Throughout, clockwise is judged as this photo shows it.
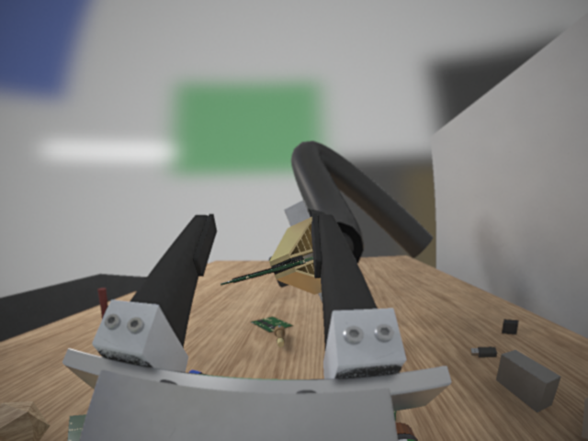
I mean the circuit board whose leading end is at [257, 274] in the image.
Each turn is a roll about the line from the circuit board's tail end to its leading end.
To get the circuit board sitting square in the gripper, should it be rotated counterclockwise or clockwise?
Counterclockwise
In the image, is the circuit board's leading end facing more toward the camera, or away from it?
Toward
